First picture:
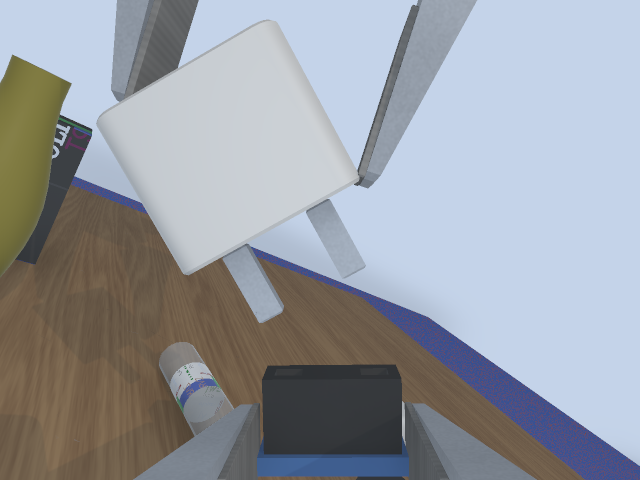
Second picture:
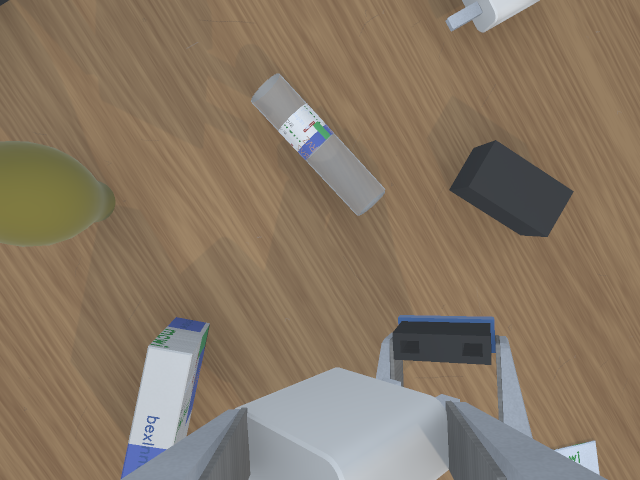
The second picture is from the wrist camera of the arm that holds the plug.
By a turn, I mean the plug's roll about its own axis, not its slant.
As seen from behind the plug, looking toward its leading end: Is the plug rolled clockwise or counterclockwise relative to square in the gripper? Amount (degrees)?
Counterclockwise, 3°
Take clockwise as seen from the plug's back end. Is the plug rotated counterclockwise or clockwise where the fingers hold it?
Counterclockwise
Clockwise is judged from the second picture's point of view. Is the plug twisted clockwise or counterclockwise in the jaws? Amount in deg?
Counterclockwise, 3°
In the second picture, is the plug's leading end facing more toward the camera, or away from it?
Away
